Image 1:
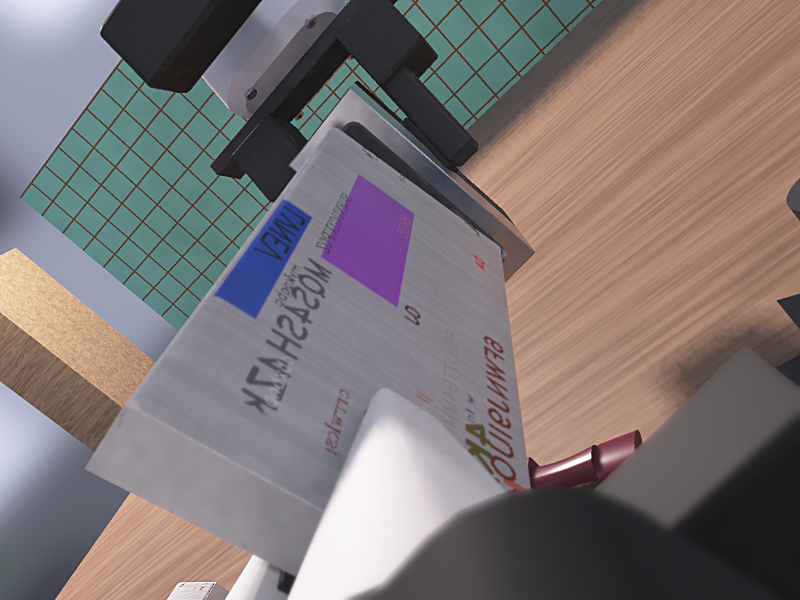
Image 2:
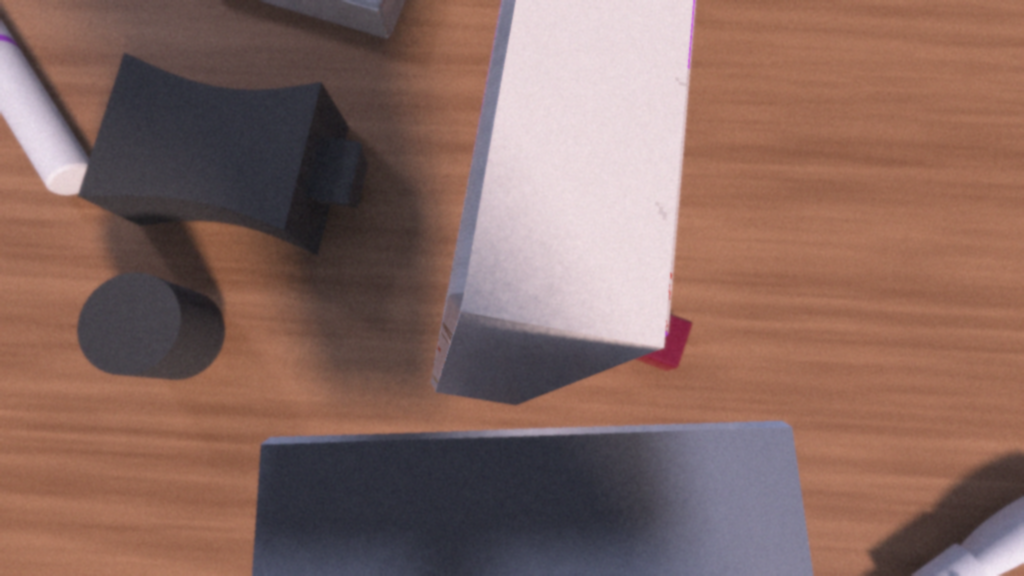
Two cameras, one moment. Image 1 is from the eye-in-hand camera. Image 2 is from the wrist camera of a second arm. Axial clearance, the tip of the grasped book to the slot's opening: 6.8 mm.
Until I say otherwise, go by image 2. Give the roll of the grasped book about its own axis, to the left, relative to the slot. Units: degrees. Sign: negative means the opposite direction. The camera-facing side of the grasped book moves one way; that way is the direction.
-5
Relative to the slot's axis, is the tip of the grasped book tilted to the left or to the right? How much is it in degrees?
10° left
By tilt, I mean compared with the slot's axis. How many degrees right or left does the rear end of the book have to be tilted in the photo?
10° left.
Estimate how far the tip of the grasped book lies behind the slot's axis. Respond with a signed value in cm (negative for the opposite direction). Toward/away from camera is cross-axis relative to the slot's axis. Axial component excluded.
-0.43
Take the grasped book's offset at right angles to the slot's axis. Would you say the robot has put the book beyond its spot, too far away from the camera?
No
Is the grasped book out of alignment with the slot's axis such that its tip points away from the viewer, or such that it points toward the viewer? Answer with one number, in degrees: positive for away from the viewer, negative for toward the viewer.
-1
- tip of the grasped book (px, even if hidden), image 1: (407, 206)
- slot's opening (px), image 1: (416, 210)
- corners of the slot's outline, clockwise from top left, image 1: (352, 121), (506, 254), (472, 289), (319, 163)
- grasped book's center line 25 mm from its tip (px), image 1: (400, 239)
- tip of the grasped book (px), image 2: (500, 379)
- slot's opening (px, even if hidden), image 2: (500, 438)
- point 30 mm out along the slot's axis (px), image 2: (493, 211)
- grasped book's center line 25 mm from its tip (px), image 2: (529, 190)
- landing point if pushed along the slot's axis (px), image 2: (501, 437)
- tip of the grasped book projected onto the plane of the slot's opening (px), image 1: (406, 202)
